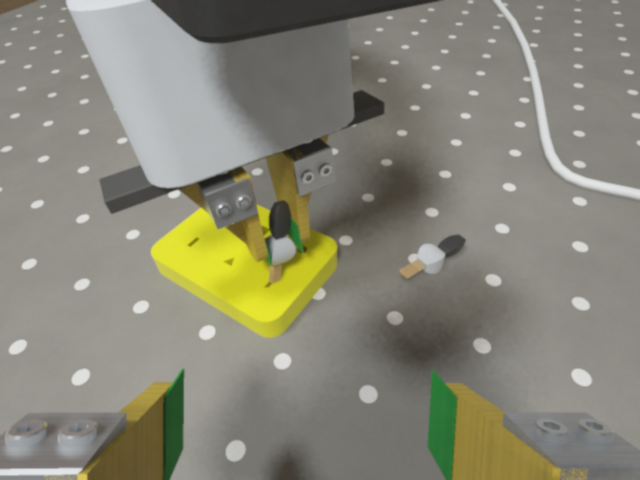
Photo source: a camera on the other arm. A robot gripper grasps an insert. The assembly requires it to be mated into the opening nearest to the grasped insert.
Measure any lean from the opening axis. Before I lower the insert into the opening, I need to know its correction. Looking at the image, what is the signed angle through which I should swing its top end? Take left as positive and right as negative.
12°
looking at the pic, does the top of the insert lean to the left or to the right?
right
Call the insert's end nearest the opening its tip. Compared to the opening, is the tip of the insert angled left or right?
Left.
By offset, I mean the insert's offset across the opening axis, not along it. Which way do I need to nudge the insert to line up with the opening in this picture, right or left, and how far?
Left, 3.2 mm
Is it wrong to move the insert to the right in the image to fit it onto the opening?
Yes
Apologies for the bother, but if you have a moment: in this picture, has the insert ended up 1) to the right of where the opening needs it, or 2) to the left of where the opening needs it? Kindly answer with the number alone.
1
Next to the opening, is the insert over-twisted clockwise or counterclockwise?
clockwise
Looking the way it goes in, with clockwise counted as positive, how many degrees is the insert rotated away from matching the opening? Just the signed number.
+20
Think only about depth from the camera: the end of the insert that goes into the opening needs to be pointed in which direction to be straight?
Away from the camera
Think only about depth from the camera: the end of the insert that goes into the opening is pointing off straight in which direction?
Toward the camera
